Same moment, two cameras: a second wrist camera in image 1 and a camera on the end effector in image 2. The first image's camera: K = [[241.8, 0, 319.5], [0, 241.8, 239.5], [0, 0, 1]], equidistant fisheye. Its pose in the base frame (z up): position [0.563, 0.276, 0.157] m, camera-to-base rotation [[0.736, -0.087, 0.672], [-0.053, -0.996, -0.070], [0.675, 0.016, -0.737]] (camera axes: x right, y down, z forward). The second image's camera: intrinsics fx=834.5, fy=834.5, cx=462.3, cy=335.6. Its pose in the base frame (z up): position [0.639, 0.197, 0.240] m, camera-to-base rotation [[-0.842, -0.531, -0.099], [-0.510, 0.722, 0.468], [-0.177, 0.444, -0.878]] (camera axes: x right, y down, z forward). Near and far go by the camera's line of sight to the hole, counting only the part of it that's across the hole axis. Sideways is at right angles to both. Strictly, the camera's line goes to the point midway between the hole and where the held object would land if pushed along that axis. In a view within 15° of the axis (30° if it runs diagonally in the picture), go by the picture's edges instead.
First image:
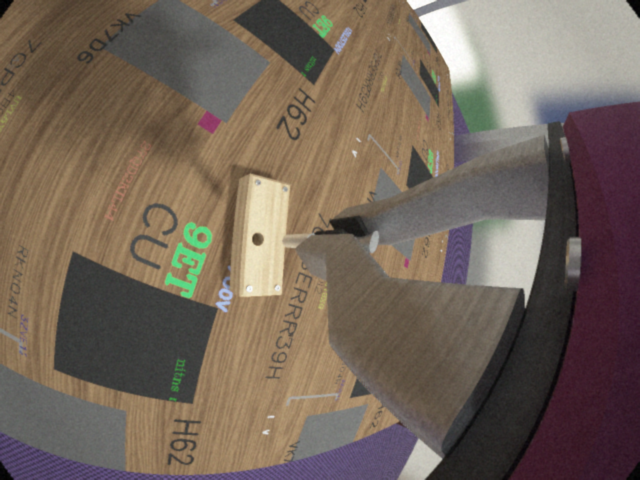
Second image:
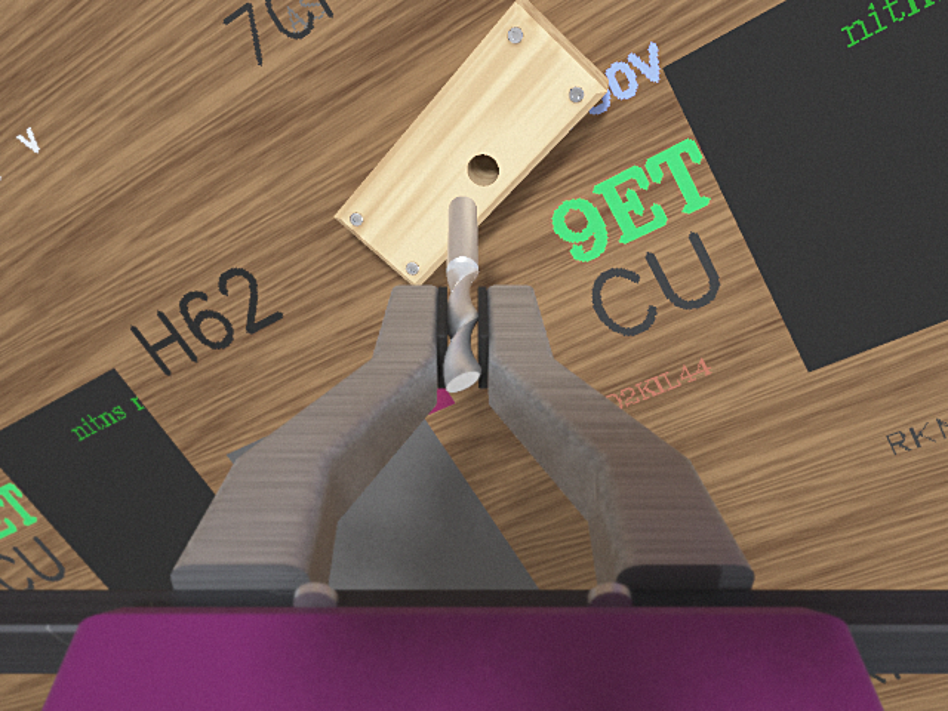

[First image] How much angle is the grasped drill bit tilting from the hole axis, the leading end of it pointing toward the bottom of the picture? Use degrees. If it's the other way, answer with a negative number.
1

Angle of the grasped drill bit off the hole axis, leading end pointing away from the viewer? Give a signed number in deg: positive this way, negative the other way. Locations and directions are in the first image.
13

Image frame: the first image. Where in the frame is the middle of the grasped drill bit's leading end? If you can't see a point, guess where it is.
(287, 241)

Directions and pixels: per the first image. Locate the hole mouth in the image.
(257, 239)

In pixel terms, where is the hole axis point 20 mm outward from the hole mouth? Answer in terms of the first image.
(274, 239)

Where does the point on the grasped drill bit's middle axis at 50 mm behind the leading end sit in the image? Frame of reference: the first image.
(342, 241)

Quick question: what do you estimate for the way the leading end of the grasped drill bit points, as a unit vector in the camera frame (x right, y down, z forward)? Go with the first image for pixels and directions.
[-0.49, 0.00, 0.87]

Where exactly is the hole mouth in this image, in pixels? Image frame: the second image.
(483, 170)

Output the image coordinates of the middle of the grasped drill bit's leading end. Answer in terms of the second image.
(462, 207)

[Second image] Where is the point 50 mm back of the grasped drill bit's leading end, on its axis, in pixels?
(462, 328)

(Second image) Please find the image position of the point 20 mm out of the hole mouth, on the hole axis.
(470, 191)

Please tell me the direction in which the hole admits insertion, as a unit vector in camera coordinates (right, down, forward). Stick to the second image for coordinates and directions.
[0.18, -0.44, 0.88]

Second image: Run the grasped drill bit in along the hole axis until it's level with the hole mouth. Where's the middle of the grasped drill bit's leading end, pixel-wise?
(484, 169)

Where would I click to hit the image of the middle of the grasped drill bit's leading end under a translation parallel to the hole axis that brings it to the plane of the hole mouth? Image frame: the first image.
(257, 239)
